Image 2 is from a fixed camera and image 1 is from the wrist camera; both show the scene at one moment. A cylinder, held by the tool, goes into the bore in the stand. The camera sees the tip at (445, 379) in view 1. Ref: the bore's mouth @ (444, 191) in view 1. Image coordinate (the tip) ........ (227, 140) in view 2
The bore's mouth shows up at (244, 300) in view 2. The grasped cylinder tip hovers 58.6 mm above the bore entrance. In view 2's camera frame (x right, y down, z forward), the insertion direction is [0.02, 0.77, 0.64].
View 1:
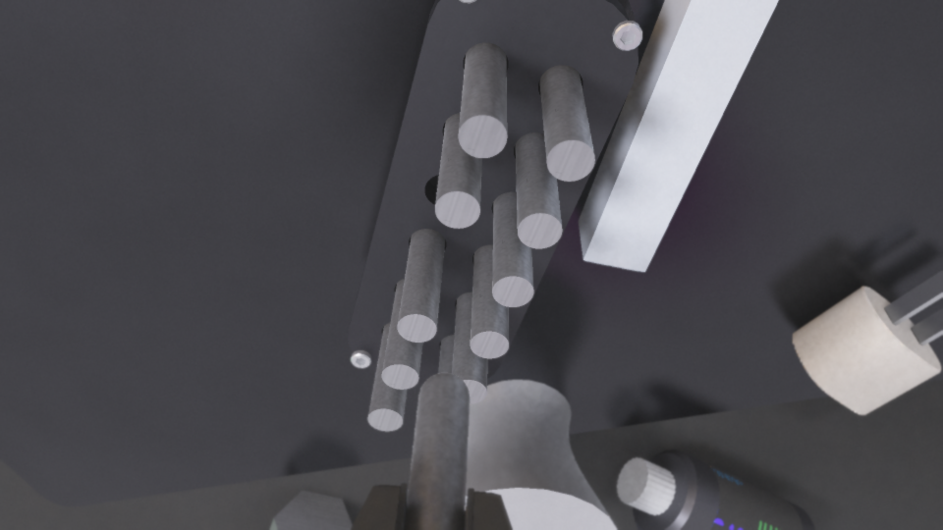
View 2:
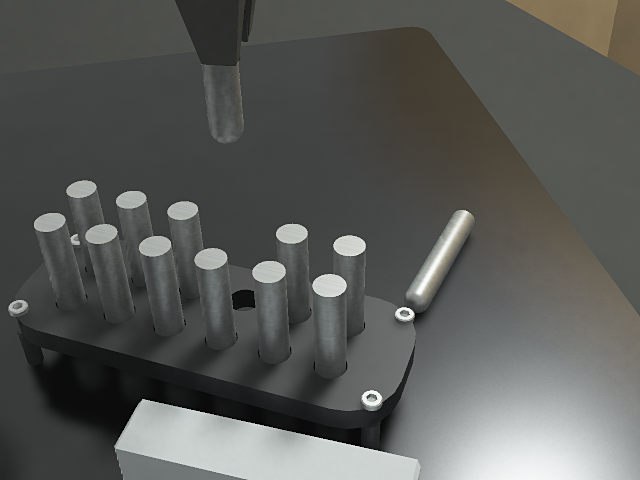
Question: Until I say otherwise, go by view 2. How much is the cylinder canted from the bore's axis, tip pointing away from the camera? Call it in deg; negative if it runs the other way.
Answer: 0
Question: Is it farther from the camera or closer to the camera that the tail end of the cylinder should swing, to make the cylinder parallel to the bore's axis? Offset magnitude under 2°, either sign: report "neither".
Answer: neither
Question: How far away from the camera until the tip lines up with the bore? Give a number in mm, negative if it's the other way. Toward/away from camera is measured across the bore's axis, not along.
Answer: +3.8
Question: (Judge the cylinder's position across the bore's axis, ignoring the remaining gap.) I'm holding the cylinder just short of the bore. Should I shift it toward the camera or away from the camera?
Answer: I should shift it away from the camera.
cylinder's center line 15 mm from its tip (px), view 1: (440, 452)
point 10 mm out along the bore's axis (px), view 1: (442, 216)
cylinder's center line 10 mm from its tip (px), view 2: (224, 105)
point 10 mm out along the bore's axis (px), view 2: (241, 275)
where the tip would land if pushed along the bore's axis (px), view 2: (244, 309)
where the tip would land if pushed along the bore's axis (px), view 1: (460, 188)
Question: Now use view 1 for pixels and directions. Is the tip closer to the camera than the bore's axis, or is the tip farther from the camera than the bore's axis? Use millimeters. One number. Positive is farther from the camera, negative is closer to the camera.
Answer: -1.0
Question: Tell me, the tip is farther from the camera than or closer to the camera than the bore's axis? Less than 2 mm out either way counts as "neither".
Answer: neither
